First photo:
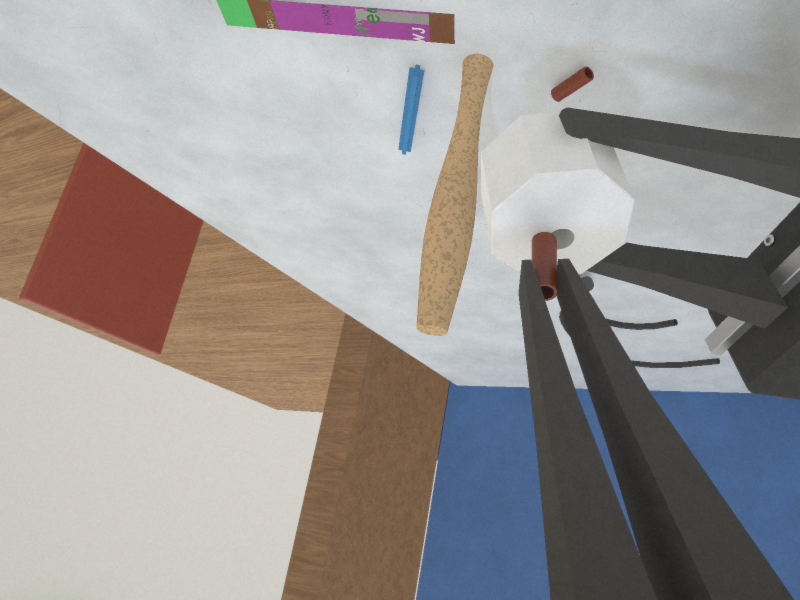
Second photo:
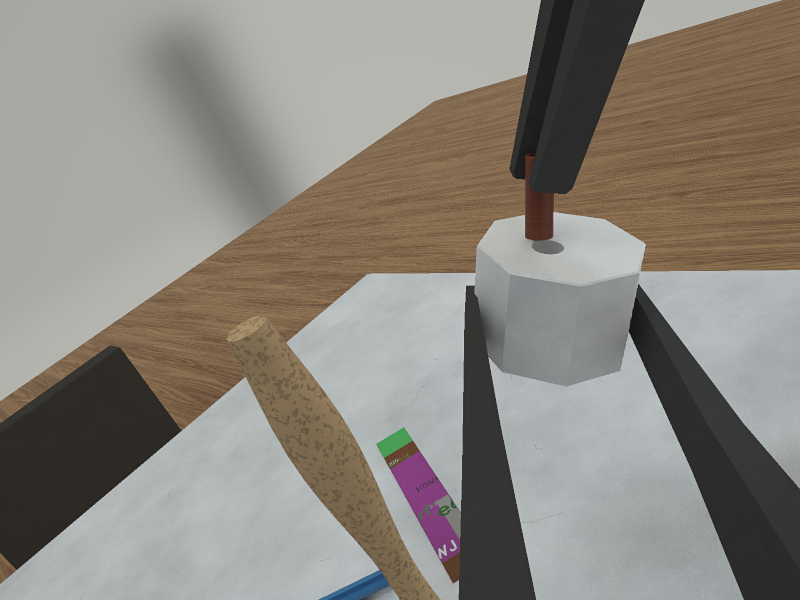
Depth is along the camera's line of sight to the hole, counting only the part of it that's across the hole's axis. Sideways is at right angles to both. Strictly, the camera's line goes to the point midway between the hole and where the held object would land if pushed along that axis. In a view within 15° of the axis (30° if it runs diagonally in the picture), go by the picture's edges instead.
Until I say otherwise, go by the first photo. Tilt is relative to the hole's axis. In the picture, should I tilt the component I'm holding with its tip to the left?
Yes
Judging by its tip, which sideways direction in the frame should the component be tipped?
Left
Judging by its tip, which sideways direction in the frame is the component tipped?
Right
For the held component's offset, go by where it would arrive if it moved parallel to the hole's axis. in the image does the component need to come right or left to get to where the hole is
right
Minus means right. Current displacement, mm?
5.0 mm
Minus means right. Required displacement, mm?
-5.0 mm
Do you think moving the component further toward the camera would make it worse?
Yes
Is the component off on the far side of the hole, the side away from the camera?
No
